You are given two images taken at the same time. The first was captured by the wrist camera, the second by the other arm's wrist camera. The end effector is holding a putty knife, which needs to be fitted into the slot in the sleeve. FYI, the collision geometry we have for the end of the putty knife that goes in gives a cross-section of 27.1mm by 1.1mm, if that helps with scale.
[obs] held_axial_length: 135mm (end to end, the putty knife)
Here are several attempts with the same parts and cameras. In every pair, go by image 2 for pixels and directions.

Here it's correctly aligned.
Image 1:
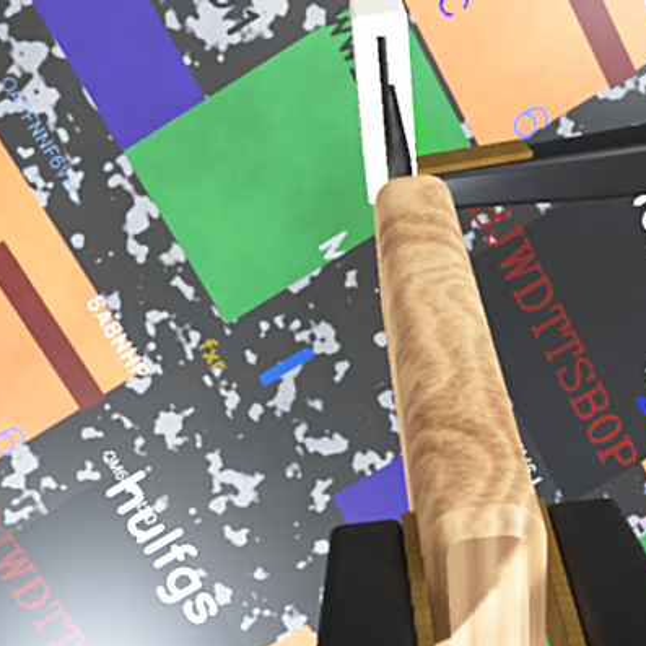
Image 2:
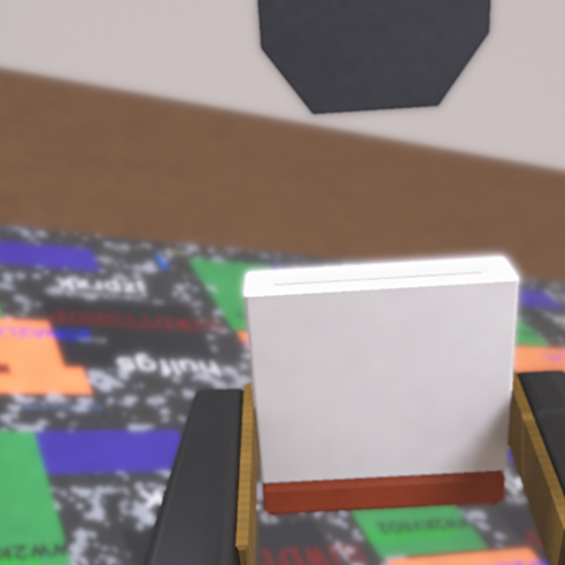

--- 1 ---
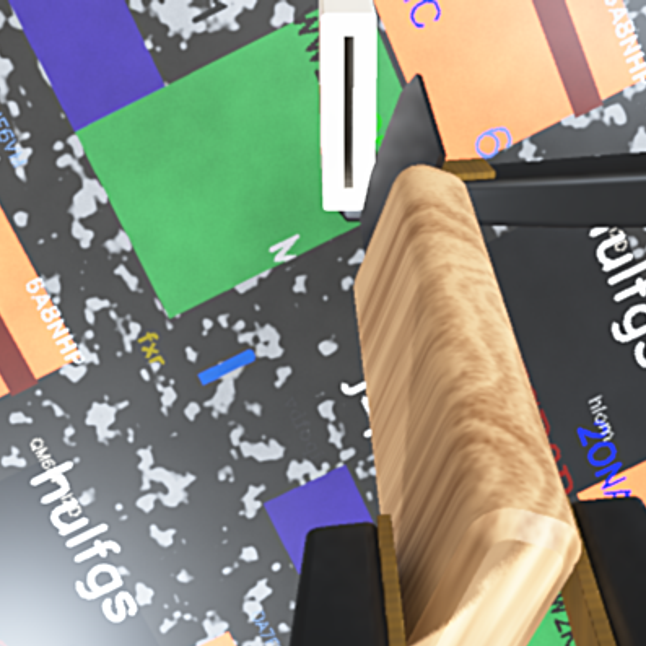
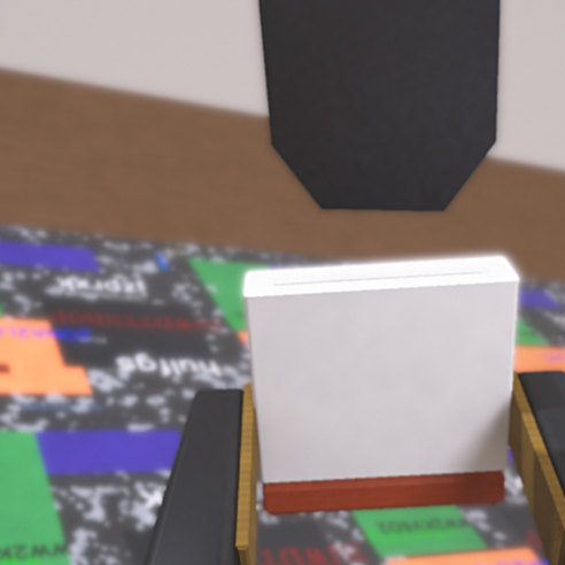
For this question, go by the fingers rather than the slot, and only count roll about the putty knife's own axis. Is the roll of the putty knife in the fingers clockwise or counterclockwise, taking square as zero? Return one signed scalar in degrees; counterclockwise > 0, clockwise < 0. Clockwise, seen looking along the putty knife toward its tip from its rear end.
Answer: -25.9
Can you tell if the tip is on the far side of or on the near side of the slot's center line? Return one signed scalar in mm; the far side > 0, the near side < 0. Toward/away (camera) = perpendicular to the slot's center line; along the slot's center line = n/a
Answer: -6
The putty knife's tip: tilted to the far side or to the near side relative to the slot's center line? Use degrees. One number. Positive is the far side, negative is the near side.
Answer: 0.7
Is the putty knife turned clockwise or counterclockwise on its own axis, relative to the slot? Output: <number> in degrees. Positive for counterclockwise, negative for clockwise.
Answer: -20.3
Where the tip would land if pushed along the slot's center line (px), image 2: (382, 292)

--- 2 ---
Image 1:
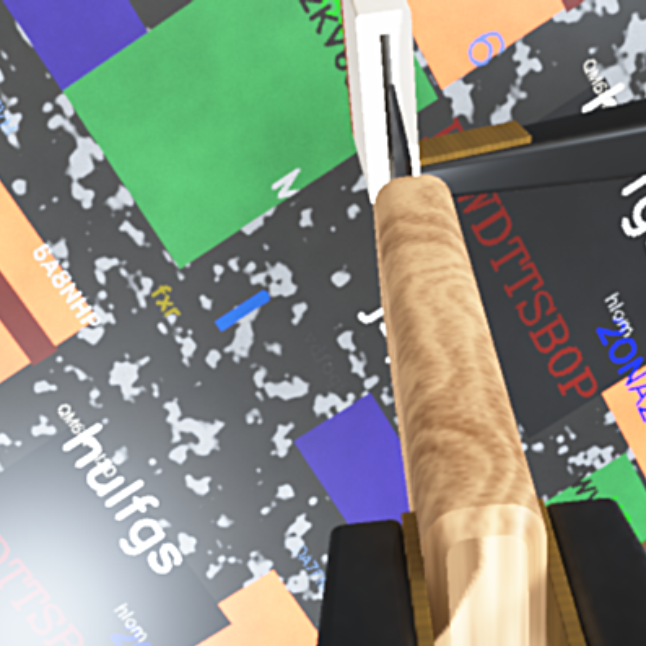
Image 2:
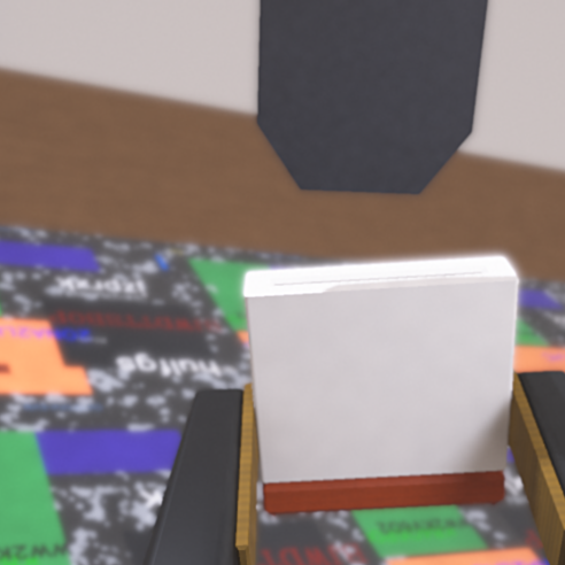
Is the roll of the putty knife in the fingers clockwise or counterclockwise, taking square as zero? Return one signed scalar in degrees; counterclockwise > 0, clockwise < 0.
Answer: 0.0
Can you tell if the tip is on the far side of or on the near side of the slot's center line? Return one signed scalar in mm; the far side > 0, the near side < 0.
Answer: 1
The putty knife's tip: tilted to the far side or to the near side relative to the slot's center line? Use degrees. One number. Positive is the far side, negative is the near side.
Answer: -4.2
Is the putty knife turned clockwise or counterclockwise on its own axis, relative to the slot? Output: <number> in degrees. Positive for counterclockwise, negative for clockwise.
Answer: 0.0
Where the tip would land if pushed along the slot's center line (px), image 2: (361, 274)

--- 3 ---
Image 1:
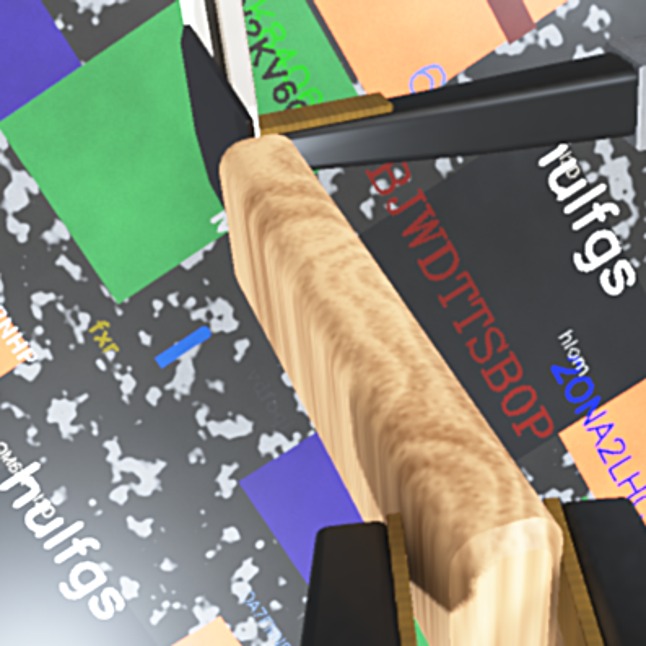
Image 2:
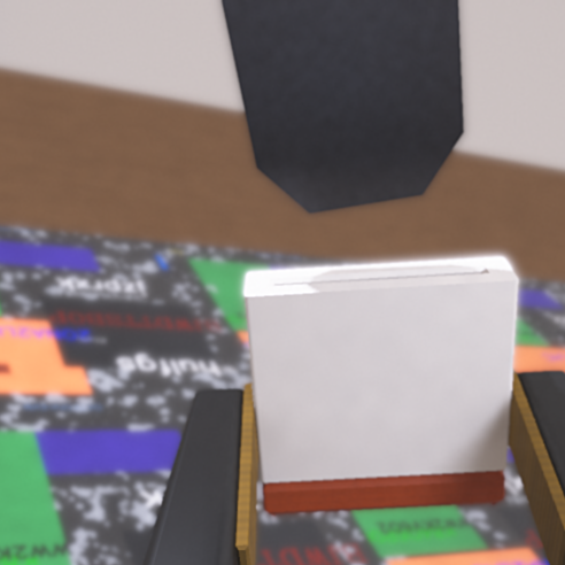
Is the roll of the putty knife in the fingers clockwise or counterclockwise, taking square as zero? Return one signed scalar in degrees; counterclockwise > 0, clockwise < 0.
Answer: -1.1
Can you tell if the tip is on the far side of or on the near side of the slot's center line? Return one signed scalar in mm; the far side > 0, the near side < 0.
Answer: 5
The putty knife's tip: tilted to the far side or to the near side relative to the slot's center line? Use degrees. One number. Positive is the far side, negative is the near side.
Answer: 13.4
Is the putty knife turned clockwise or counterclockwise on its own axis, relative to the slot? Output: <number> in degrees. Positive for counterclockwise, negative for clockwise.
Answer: -0.6
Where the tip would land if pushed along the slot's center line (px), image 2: (367, 263)

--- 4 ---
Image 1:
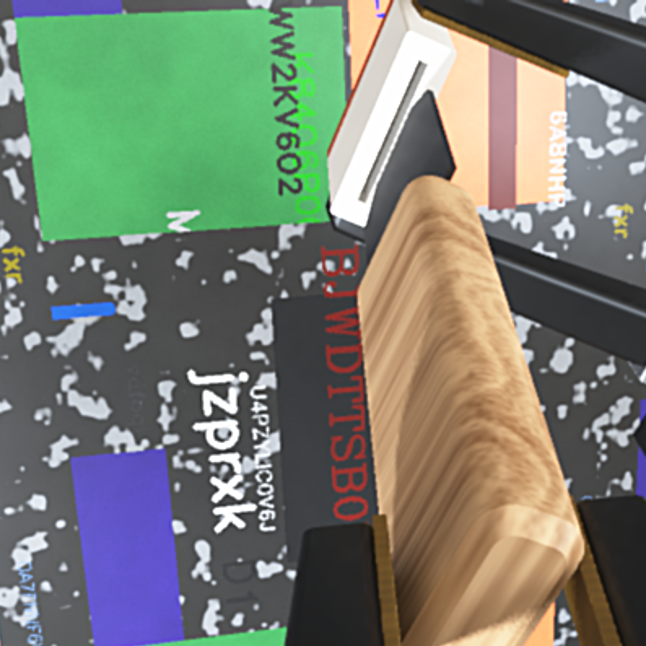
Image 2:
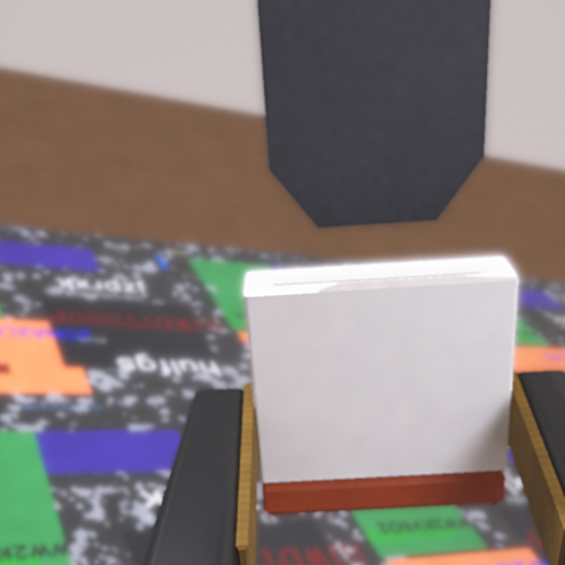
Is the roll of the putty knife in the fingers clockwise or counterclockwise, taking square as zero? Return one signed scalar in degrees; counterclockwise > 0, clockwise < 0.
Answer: -28.9
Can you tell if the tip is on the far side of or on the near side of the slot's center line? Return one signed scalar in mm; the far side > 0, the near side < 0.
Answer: 0
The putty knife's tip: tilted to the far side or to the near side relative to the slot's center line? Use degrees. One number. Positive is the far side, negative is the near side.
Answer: 0.0
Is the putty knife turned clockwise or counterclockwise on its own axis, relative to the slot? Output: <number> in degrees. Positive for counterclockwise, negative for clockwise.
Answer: 0.0
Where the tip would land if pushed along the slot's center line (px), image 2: (377, 275)
